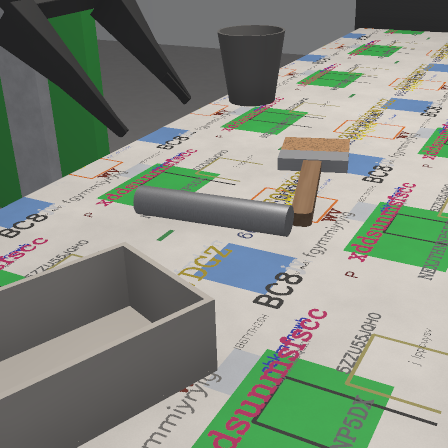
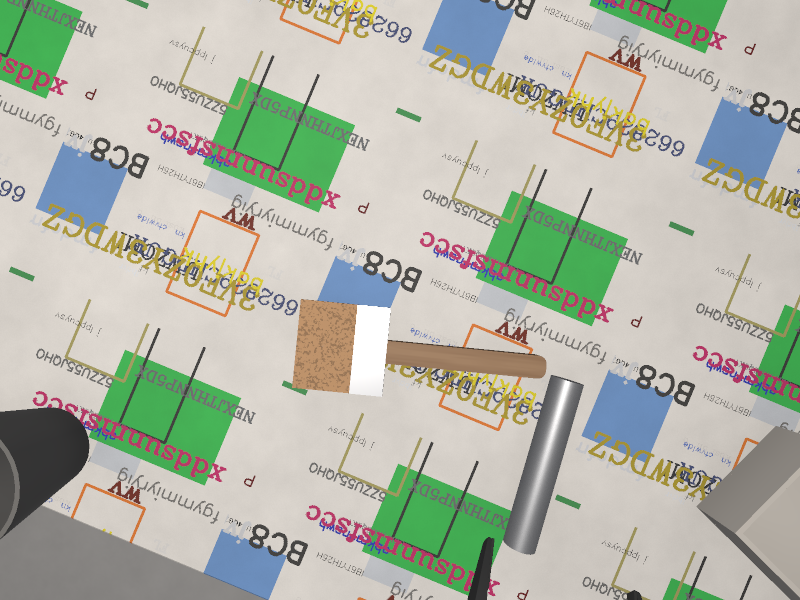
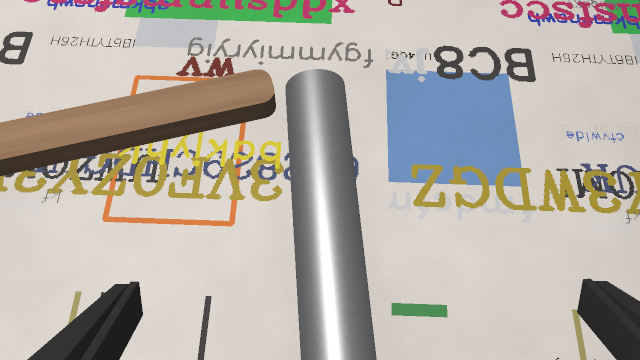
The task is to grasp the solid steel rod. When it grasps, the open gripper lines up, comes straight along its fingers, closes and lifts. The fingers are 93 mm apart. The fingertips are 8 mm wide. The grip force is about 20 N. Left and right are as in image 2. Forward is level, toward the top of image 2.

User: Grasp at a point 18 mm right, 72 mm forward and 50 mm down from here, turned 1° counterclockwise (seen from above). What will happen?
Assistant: The fingers miss it, and close on air.
